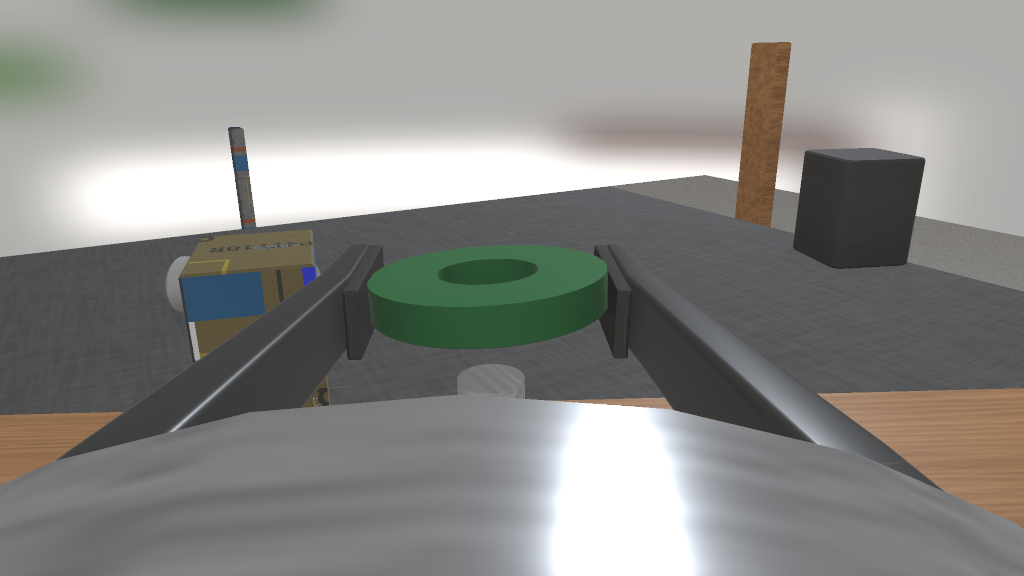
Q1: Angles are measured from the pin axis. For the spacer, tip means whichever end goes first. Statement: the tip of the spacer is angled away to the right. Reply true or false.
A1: true
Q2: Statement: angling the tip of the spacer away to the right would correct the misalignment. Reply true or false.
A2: false
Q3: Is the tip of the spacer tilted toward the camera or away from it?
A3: toward
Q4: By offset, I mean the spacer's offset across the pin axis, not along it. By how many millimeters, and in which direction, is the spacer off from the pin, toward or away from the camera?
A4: 1.7 mm toward the camera
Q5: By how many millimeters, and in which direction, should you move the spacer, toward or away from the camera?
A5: 1.7 mm away from the camera
